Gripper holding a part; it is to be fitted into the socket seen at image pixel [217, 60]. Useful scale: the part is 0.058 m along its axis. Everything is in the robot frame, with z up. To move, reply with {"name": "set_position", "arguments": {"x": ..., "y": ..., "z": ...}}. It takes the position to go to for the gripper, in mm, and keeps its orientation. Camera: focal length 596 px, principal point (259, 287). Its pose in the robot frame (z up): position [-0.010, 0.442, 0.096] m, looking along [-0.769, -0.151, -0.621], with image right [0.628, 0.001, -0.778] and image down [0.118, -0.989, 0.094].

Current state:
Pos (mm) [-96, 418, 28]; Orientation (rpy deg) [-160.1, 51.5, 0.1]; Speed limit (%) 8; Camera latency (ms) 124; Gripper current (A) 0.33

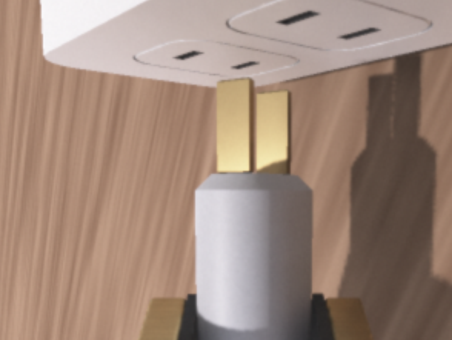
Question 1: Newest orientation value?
[-160.1, 51.5, 0.1]

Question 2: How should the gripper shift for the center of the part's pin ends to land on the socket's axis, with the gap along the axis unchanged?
{"name": "set_position", "arguments": {"x": -107, "y": 418, "z": 28}}
